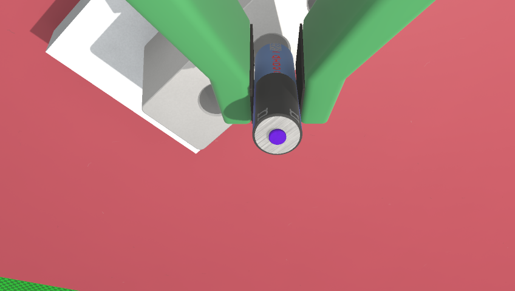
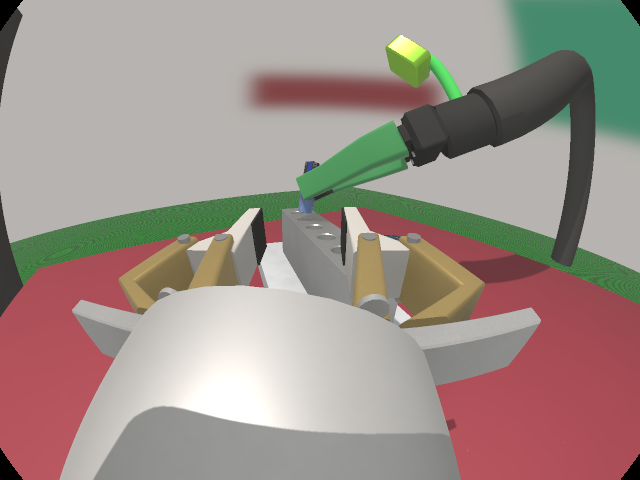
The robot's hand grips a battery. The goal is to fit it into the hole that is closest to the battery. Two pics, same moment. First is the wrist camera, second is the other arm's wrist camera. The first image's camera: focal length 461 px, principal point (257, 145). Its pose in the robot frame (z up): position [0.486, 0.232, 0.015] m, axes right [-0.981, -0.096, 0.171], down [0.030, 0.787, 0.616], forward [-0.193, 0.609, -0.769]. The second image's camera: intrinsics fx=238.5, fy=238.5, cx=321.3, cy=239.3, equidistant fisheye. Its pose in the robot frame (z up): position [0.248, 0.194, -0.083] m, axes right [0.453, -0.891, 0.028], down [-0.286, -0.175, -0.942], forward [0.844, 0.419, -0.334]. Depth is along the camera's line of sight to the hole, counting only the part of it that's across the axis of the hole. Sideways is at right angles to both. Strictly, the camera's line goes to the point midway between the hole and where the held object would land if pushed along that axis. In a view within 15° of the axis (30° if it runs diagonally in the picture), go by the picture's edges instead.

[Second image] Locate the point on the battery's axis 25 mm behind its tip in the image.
(308, 187)

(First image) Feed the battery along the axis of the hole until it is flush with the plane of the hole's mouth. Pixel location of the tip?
(270, 52)

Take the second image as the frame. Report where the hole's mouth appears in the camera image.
(305, 218)

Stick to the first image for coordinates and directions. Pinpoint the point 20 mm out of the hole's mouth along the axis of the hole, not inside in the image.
(281, 79)

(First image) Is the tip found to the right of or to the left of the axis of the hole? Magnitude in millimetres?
0 mm

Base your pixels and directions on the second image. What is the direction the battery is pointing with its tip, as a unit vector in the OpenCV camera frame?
[-0.15, 0.97, 0.19]

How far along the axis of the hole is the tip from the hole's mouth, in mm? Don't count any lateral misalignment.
7 mm

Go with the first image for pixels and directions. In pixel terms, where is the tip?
(274, 60)

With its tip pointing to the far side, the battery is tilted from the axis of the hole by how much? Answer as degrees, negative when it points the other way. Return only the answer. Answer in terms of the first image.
7

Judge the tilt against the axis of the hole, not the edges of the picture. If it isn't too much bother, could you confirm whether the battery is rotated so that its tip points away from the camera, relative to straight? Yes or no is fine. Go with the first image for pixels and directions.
Yes

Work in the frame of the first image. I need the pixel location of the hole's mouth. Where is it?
(270, 52)

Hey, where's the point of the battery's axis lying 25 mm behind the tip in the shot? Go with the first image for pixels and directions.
(275, 93)

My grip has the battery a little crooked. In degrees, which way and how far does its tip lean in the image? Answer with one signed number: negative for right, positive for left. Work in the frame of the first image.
-8°

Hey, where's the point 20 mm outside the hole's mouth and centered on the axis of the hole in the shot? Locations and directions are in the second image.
(305, 199)

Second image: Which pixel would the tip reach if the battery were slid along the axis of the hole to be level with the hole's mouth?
(305, 219)

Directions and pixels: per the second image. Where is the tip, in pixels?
(305, 212)

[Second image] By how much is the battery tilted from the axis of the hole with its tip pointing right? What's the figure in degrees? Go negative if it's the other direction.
-8

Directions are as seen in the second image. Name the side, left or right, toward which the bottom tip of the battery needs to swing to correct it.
right
